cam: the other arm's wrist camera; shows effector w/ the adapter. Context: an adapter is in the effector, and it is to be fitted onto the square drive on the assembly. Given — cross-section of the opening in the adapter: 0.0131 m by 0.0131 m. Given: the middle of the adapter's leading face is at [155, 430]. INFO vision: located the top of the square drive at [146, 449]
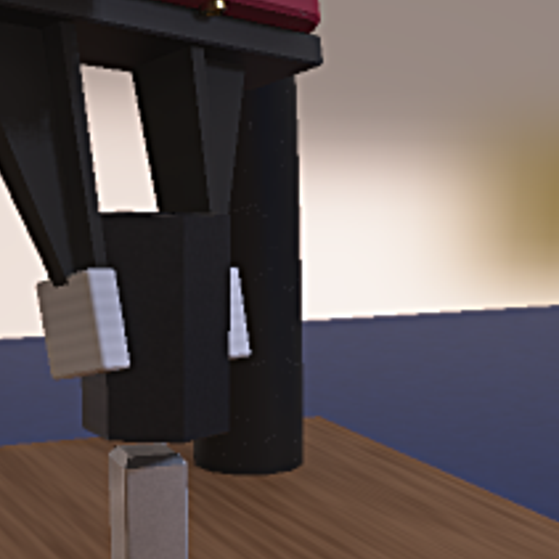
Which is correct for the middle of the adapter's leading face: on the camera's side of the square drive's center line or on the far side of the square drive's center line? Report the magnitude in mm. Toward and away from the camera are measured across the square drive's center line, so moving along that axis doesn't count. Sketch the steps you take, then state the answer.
Lower end at [155, 430], square drive at [146, 449]
Gap along the axis ≈ 4.8 mm
Pushed straight on, it lands at [156, 455]
Its miss has a component of 6.2 px towards the camera
Scale that way ≈ 1.28 px/mm
Offset = 6.2 / 1.28 = 4.8 mm
Answer: 4.8 mm to the camera's side
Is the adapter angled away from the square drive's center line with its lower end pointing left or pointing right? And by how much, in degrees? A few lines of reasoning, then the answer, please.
Lower end at [155, 430]
30 mm back along its center line: [153, 264]
If it were straight, that would be at [152, 265]
The difference has a component of 1.5 px right
At about 5.57 px/mm, that's 1.5 / 5.57 = 0.3 mm
Its top leans asin(0.3 / 30) = 1° that way, so its lower end points left
Answer: 1 degree left
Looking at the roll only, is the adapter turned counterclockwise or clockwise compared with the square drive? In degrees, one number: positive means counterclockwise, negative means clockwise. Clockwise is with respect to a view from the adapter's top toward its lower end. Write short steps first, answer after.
Across its lower end, its midline runs from [95, 435] to [213, 426]
Matched to the square drive, that would run from [93, 434] to [216, 427]
So it's rolled about 5° counterclockwise
Answer: 5
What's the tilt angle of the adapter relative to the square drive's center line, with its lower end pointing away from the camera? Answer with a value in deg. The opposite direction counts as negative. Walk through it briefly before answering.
If it were straight, the adapter would be seen about 77° from end-on
It's seen about 80° from end-on
Its top leans 80 - 77 = 3° away from the camera, so its lower end points towards the camera
Answer: -3
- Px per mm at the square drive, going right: 5.2
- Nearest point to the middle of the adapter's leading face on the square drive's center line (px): [146, 425]
